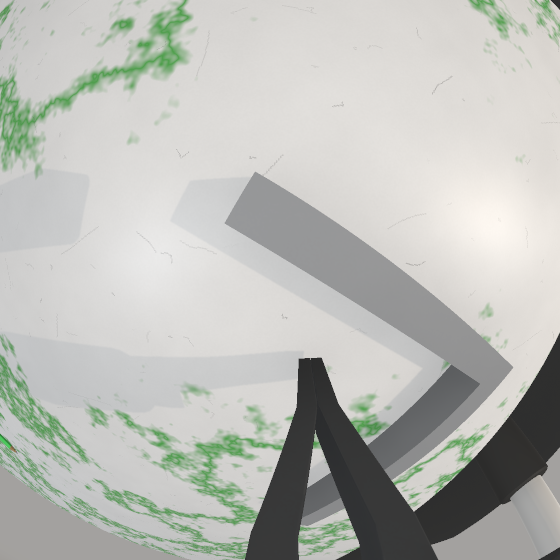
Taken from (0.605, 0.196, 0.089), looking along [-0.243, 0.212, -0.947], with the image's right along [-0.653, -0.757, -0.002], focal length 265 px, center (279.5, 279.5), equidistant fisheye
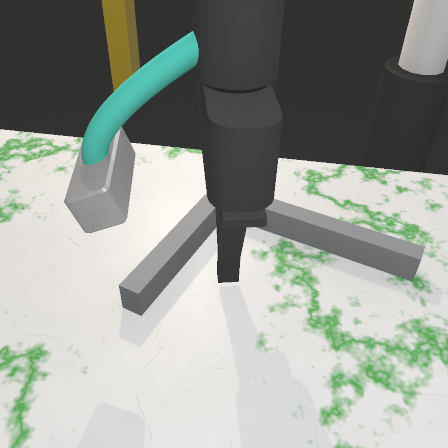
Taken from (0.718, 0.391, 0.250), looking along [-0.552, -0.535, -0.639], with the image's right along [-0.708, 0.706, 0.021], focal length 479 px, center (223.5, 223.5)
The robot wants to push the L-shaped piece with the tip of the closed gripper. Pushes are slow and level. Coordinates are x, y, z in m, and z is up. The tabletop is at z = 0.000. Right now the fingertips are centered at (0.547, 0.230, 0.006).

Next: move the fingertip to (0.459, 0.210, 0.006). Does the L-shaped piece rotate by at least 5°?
No

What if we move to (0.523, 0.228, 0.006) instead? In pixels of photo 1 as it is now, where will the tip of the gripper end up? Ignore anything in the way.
(346, 399)

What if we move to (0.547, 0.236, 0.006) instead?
(298, 379)

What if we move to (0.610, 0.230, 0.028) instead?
(165, 274)

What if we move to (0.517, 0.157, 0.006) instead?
(480, 310)

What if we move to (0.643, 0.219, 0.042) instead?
(79, 149)

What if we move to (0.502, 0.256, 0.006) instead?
(322, 445)

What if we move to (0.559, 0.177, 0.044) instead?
(470, 310)
